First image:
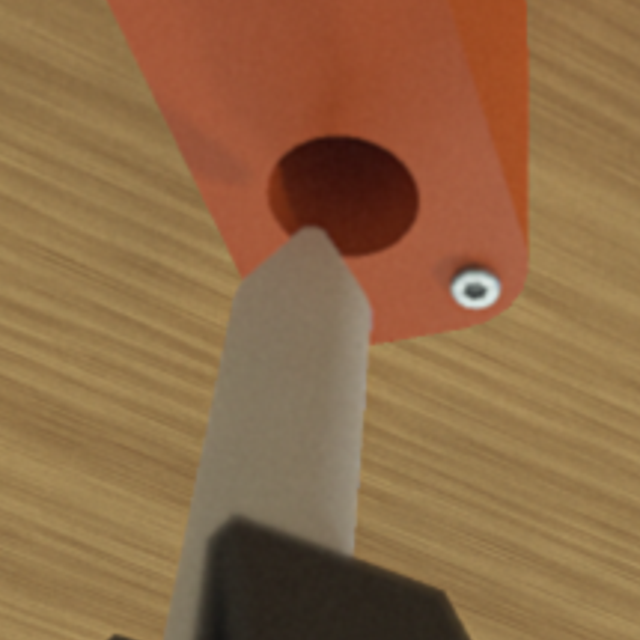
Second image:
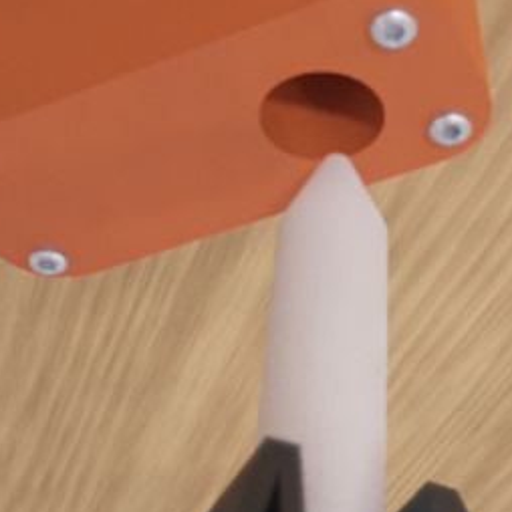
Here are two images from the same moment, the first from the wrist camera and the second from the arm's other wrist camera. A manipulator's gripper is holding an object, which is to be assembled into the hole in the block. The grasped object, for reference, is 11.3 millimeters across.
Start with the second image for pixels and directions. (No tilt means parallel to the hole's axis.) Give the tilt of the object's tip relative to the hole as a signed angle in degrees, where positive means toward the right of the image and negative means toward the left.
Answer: +3°
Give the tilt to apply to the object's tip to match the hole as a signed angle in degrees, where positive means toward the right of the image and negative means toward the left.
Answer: -3°
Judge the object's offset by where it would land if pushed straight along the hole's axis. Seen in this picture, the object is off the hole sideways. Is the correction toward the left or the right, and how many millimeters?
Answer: Toward the left, 1.5 mm
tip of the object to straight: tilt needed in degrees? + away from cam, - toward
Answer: -2°
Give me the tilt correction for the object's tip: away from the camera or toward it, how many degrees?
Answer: Toward the camera, 2°
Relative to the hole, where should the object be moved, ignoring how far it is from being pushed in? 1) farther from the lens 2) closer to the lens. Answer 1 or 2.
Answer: 2
